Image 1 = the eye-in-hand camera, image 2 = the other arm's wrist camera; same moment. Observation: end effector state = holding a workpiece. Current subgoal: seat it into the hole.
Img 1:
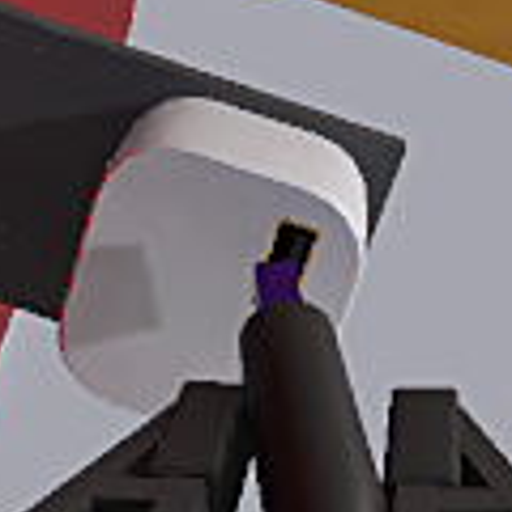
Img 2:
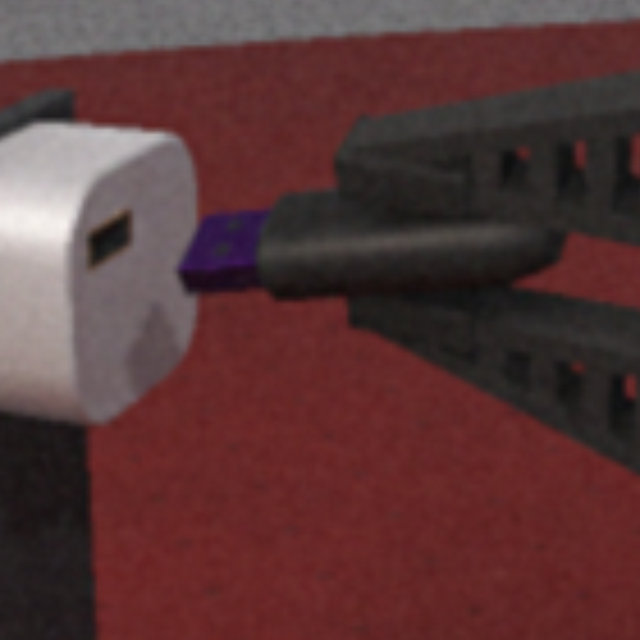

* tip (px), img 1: [275, 306]
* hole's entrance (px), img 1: [284, 268]
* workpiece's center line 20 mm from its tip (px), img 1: [297, 403]
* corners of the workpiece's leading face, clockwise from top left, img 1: [253, 262], [292, 259], [296, 347], [258, 350]
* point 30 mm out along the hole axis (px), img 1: [265, 385]
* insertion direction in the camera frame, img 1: [0.00, -0.29, 0.96]
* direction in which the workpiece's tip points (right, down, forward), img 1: [-0.18, -0.36, 0.91]
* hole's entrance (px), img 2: [109, 239]
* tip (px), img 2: [194, 255]
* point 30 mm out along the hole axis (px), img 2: [321, 265]
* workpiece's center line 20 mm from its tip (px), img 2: [337, 242]
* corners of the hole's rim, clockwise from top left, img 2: [87, 235], [129, 210], [130, 243], [88, 270]
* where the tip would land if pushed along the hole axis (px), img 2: [107, 244]
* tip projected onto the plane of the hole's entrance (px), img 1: [282, 262]
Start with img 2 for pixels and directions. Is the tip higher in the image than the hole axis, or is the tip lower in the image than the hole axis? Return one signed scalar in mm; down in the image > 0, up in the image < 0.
1
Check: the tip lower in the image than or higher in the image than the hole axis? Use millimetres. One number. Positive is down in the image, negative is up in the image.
1
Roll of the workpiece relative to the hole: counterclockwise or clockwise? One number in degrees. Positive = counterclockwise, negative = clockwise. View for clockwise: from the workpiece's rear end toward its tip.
20.5
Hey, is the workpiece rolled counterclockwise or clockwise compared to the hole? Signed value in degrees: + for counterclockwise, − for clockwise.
20.5
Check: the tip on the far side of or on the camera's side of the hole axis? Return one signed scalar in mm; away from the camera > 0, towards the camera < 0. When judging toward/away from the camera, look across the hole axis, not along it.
-1
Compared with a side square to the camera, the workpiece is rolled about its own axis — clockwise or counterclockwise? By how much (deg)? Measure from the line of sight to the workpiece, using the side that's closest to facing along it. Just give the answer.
34.9° counterclockwise
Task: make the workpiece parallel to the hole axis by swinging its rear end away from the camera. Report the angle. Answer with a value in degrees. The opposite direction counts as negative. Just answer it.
2.9
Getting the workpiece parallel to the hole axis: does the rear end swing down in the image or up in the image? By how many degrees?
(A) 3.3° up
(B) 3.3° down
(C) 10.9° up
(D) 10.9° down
D
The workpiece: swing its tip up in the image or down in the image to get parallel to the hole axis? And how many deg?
10.9° up
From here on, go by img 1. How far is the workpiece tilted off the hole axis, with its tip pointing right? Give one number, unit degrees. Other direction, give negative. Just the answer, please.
-10.9
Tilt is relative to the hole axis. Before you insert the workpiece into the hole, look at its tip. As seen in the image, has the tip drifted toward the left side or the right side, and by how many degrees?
The left side, 10.9 degrees
